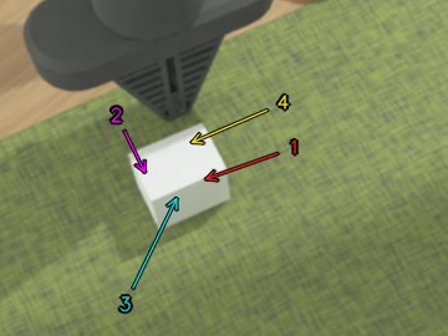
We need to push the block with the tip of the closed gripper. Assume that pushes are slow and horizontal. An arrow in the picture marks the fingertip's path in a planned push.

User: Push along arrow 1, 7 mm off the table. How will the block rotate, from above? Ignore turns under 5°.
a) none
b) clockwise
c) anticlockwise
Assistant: a
